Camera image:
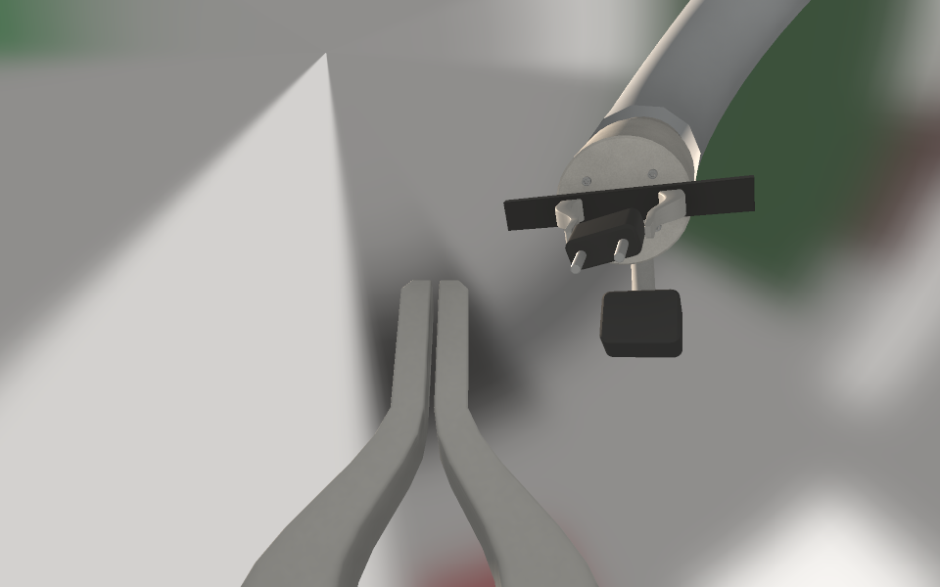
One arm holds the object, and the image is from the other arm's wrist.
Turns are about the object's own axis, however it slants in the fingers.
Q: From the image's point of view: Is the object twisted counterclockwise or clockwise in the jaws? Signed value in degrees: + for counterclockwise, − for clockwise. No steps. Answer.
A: 12.8
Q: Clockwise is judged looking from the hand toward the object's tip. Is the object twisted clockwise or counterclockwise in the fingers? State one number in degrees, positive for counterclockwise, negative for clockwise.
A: -12.8
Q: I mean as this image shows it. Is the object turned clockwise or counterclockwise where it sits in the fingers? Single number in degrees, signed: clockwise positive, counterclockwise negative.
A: -12.8
